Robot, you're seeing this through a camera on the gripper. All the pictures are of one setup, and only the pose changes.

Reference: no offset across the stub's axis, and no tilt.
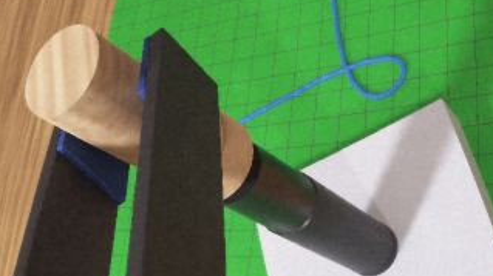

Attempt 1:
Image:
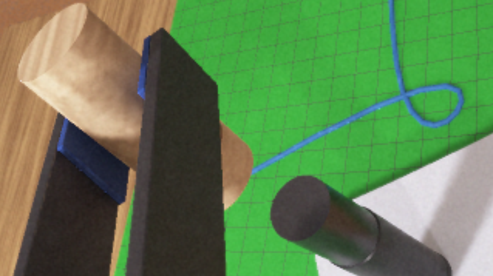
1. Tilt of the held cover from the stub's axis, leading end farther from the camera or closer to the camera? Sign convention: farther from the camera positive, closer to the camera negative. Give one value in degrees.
-10.1
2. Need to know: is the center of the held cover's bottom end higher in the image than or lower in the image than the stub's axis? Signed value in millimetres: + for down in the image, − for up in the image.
4.4
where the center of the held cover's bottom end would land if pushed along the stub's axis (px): (278, 213)

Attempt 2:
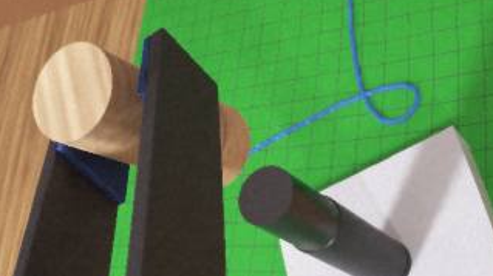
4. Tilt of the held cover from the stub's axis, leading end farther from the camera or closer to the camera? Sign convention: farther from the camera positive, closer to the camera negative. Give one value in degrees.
9.7
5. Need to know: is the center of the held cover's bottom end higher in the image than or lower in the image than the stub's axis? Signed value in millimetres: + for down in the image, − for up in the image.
-4.2
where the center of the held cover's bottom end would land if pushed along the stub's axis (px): (272, 184)

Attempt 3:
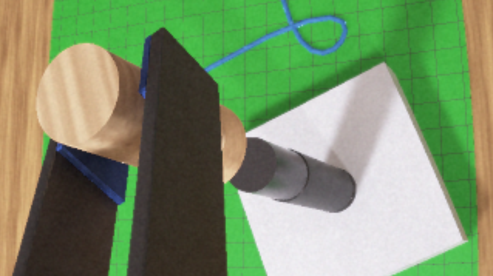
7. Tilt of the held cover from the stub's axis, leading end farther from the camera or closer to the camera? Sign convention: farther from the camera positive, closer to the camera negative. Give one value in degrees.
-1.9
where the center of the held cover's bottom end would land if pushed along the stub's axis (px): (279, 170)
